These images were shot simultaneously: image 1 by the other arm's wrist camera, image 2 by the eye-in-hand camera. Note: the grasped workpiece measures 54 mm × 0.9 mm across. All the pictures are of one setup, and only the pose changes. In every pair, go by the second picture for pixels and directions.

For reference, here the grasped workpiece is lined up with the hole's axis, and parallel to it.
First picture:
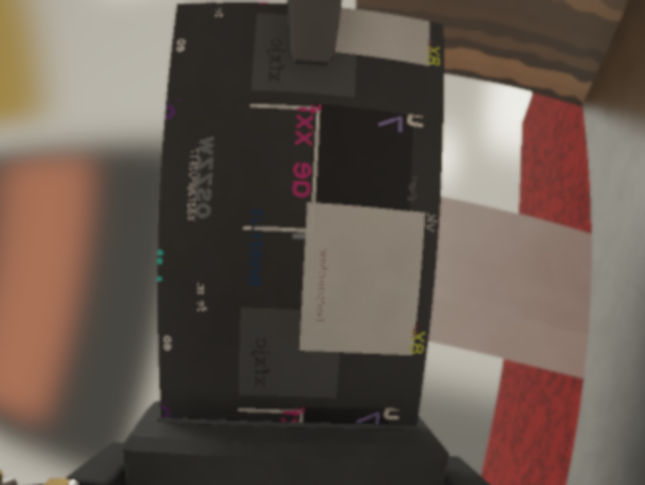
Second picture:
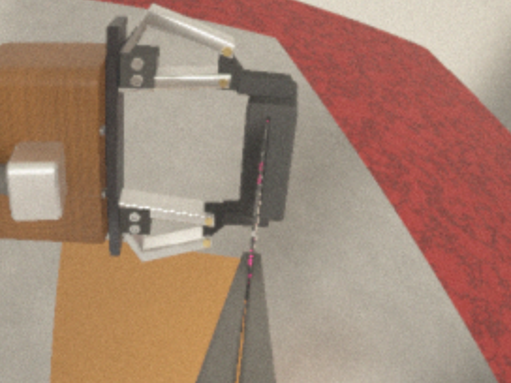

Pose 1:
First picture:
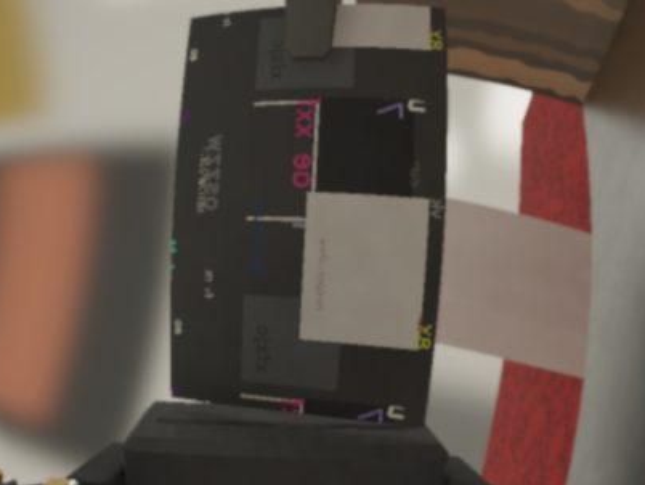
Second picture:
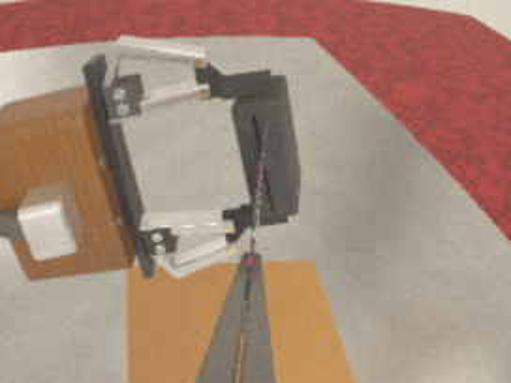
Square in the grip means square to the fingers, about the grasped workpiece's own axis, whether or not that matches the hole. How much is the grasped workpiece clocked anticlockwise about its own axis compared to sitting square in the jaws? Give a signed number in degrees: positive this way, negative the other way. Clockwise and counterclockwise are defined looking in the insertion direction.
0
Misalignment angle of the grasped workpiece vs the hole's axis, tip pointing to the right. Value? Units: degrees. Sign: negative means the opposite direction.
-2
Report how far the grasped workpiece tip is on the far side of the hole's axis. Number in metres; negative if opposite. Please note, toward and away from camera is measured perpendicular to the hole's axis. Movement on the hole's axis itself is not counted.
0.0000
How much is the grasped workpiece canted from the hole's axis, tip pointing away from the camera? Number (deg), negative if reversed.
1

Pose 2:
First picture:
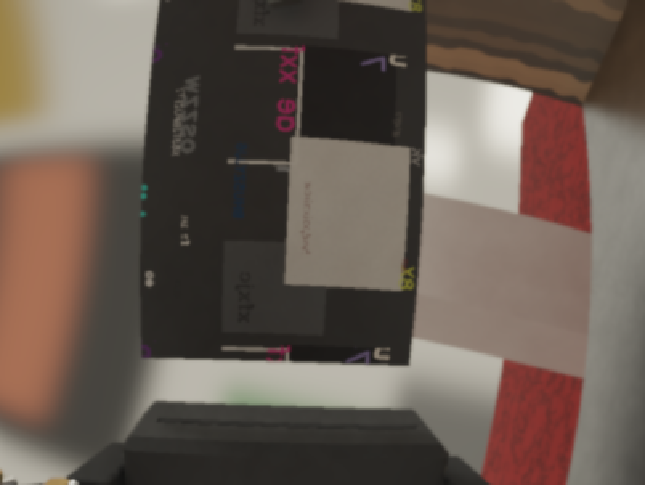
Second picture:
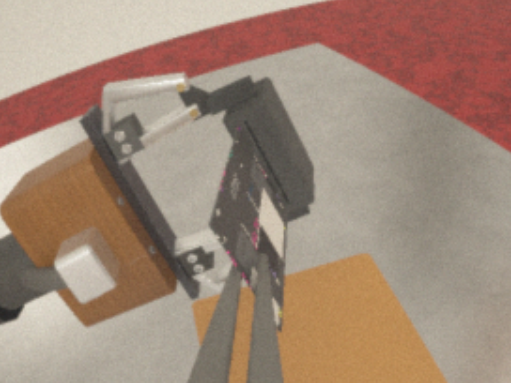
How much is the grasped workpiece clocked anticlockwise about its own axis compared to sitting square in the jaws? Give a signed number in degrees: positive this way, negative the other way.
32
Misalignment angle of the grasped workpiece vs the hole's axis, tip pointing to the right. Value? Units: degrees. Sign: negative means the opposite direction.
0
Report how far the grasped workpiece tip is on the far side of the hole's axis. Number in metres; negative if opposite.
-0.0029
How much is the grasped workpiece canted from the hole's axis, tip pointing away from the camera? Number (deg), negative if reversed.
0
